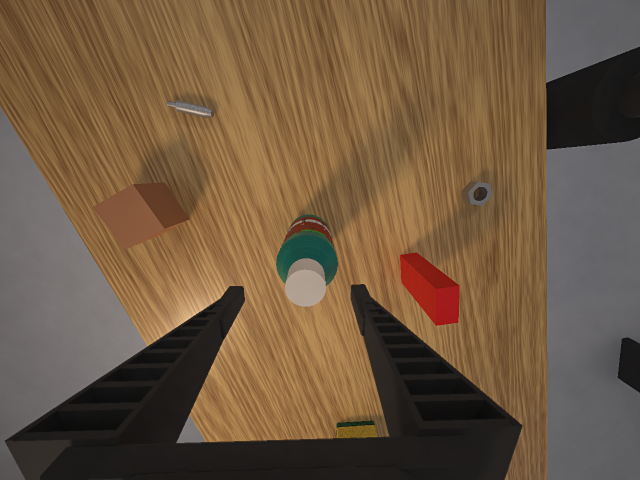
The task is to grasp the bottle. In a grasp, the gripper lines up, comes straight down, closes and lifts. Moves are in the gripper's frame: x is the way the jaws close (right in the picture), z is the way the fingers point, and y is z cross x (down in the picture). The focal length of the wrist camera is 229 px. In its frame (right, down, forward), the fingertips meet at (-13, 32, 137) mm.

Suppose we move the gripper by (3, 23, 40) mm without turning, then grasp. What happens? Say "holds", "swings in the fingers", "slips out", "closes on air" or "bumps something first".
slips out
